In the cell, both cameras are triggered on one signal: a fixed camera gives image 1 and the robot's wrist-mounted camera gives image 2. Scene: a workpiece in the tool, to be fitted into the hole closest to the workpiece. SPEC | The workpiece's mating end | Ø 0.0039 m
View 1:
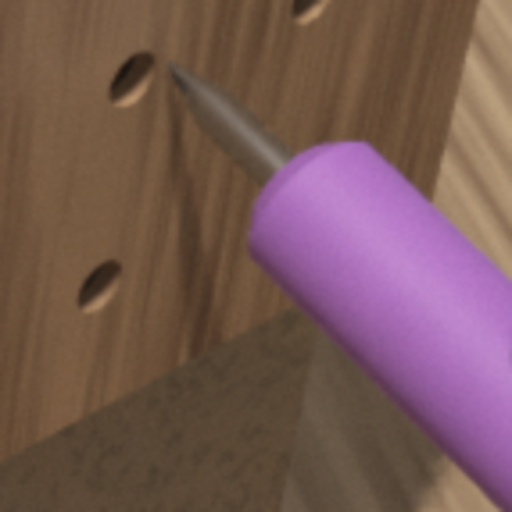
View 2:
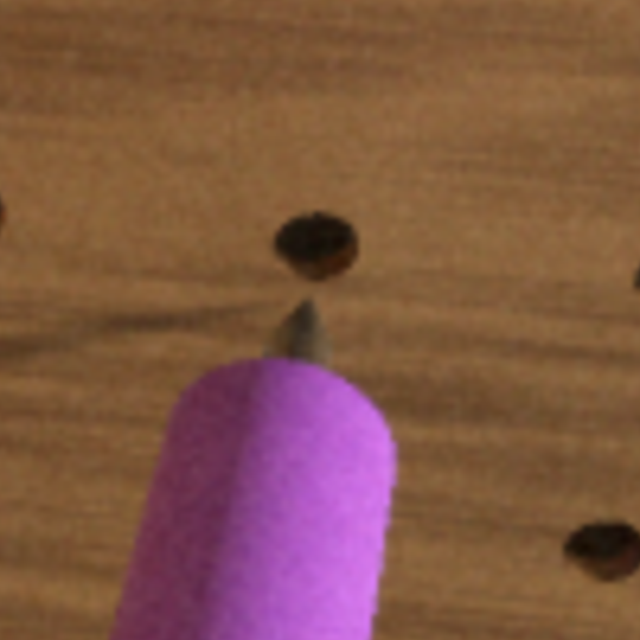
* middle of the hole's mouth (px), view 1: (132, 79)
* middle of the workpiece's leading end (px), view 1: (168, 63)
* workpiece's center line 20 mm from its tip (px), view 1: (333, 225)
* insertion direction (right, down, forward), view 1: [-0.63, -0.48, 0.60]
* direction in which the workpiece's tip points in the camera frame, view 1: [-0.57, -0.65, 0.50]
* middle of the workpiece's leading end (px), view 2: (309, 300)
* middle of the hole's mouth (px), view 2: (315, 247)
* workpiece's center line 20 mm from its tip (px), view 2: (272, 478)
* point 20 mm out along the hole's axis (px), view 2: (347, 446)
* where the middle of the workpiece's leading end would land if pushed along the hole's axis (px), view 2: (309, 298)
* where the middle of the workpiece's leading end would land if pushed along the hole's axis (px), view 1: (166, 62)

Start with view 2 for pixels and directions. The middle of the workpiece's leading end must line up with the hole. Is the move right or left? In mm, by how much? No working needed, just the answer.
1 mm right

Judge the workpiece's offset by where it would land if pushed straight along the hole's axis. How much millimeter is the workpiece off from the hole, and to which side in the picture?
1 mm to the left

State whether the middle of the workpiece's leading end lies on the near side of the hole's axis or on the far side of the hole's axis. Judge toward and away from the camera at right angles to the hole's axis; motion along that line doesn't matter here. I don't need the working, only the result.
far side

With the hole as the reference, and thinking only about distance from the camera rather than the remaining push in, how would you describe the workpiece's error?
Further from the camera than the target

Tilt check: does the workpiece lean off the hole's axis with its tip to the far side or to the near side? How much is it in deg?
6° to the far side

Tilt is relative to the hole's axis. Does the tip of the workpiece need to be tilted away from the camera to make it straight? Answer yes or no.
no

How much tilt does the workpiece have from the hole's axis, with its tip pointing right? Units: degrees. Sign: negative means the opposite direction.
10

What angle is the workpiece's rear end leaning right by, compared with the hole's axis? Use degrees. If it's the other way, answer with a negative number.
-10

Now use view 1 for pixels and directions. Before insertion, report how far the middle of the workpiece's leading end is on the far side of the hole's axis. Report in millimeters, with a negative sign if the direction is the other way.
3

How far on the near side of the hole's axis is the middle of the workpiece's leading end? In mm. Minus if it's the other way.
-3
